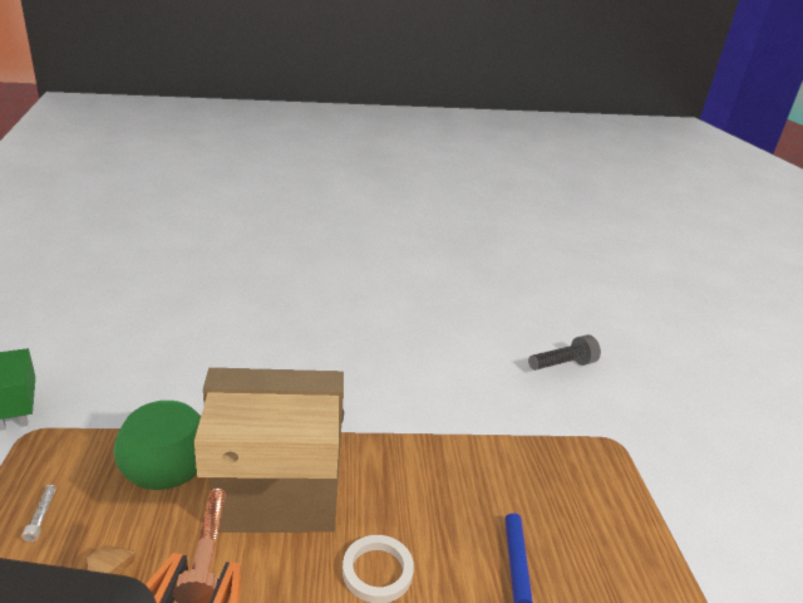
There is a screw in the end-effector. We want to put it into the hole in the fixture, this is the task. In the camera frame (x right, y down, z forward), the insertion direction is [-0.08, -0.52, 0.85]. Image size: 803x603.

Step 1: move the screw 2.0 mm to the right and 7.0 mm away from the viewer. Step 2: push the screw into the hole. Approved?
Yes. It's already straight, so go ahead.
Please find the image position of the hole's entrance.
(230, 457)
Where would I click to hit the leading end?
(217, 493)
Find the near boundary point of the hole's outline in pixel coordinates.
(231, 451)
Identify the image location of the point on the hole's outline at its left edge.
(222, 456)
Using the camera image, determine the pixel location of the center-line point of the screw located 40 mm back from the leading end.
(196, 587)
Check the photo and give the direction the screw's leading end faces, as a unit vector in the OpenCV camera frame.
[-0.07, -0.52, 0.85]
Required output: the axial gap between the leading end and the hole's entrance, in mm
26.3 mm
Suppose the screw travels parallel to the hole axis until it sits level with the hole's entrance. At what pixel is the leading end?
(228, 444)
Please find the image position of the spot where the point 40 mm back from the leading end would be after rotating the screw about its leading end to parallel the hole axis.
(198, 587)
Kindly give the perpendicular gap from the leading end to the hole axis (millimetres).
7.3 mm
